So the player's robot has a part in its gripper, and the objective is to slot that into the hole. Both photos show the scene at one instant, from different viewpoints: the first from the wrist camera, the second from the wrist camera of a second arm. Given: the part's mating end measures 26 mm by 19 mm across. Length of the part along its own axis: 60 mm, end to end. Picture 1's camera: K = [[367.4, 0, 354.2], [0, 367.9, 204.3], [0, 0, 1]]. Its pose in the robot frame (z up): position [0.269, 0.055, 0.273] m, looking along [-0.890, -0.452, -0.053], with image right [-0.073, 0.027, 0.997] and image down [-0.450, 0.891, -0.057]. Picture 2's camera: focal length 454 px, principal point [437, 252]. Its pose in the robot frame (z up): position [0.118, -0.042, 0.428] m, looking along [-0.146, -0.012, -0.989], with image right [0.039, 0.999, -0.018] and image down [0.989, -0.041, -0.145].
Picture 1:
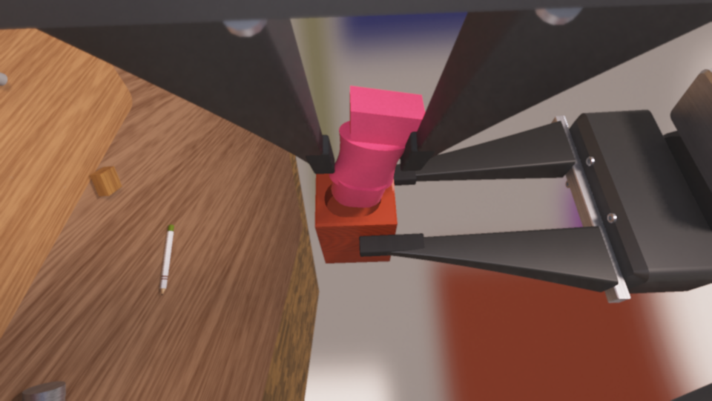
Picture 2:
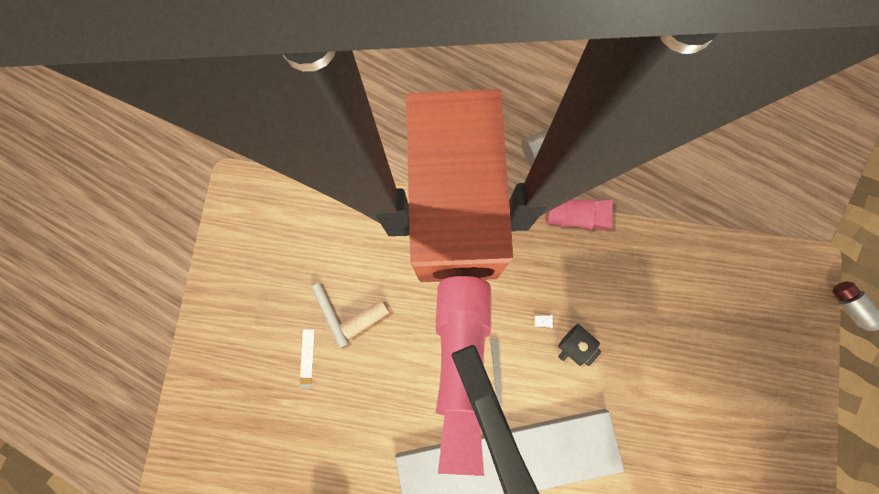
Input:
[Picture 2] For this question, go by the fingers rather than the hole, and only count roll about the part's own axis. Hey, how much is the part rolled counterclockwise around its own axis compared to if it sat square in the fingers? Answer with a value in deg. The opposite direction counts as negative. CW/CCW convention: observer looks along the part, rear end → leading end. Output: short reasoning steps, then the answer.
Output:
Across its leading end, its midline runs from [439, 287] to [489, 289]
Square in the fingers, that would run from [439, 287] to [489, 289]
So it's rolled about 0°
=> 0
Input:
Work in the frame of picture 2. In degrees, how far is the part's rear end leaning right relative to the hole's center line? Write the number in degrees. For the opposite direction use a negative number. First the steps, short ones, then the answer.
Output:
Leading end at [464, 288]
50 mm back along its center line: [460, 437]
If it were straight, that would be at [471, 434]
The difference has a component of 10.4 px left
At about 3.04 px/mm, that's 10.4 / 3.04 = 3.4 mm
Its rear end leans asin(3.4 / 50) = 4° that way, so its leading end points right
=> -4
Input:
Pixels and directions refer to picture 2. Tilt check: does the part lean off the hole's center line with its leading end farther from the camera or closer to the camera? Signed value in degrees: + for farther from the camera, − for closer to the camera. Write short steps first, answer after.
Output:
If it were straight, the part would be seen about 83° from end-on
It's seen about 71° from end-on
Its rear end leans 83 - 71 = 12° closer to the camera, so its leading end points farther from the camera
=> 12
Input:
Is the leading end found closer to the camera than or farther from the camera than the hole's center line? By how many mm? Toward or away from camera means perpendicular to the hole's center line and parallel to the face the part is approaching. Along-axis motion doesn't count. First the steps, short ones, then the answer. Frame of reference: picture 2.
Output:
Picture 2: leading end at [464, 288], hole at [463, 274]
Picture 1: leading end at [356, 191], hole at [352, 197]
Let g be the gap along the axis, d the offset away from picture 2's camera, and s the offset to the right in picture 2
s ≈ 0.0 mm
In picture 2 it looks 5.1 mm out along the axis: 0.99 g + 0.15 d = 5.1
In picture 1 it looks 2.0 mm across the axis (right is positive): -1.0 d + 0.02 s = 2.0
Solving: g = 5.5 mm, d = -2.0 mm
=> closer, 2.0 mm
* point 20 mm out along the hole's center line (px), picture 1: [351, 177]
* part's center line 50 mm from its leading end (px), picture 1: [381, 122]
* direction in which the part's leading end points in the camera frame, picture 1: [-0.19, 0.52, 0.84]
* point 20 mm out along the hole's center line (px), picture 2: [466, 328]
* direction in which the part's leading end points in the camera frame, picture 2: [0.04, -0.92, 0.40]
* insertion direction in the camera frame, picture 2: [-0.04, -0.98, 0.20]
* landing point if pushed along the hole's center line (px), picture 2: [463, 273]
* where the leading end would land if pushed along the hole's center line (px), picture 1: [356, 197]
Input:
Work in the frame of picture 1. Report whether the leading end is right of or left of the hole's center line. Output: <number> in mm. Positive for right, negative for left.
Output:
2.0
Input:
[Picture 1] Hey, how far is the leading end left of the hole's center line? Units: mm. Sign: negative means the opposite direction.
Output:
-2.0
